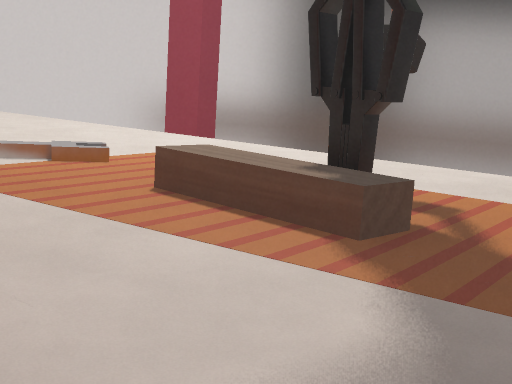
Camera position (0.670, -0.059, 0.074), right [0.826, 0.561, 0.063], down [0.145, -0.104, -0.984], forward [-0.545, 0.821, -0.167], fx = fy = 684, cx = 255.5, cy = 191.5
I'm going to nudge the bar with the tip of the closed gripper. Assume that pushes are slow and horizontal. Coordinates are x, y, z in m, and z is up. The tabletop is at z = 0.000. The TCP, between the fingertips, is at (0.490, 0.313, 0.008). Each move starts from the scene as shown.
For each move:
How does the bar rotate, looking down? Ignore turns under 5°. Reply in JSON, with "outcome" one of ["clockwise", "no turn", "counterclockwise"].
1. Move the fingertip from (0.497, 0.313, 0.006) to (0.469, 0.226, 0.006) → {"outcome": "clockwise"}
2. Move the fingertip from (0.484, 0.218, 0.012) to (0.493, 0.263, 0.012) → {"outcome": "counterclockwise"}
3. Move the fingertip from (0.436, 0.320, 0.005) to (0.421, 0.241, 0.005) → {"outcome": "counterclockwise"}
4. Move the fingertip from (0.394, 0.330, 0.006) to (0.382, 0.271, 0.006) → {"outcome": "counterclockwise"}
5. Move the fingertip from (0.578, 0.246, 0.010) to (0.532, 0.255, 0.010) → {"outcome": "no turn"}
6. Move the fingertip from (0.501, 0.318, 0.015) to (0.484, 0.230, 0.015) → {"outcome": "clockwise"}
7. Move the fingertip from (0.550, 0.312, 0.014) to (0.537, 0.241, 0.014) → {"outcome": "clockwise"}
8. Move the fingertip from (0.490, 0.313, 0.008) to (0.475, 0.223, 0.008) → {"outcome": "clockwise"}
